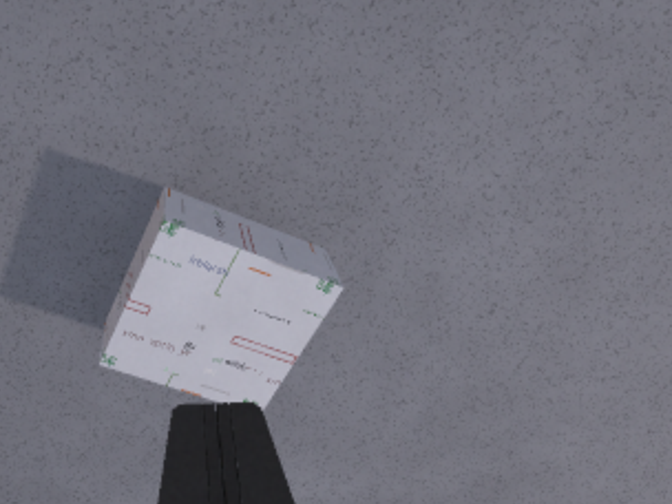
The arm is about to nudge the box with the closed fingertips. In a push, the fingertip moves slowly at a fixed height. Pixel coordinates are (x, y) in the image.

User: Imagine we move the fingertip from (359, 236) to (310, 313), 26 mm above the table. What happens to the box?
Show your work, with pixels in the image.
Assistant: In the image, it goes mostly down.
The center of mass is at (214, 305). Projected to the push's height, it's at (216, 320).
The push's line passes right of the center of mass.
Pushing down, right of the center of mass, turns it clockwise.
Answer: It slides, and turns clockwise by about 20° (seen from above).
